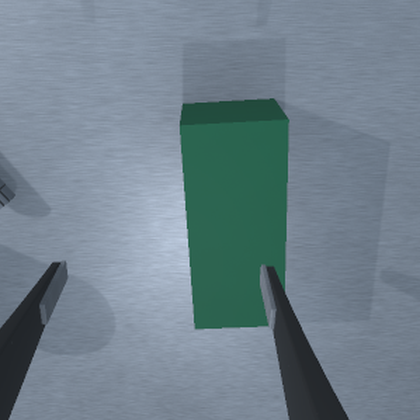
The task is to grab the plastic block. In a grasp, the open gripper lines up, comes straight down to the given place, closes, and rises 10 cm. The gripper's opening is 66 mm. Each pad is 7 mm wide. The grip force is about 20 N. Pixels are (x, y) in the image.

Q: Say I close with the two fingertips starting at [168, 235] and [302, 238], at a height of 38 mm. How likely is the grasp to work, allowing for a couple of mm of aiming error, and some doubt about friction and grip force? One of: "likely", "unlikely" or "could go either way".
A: could go either way
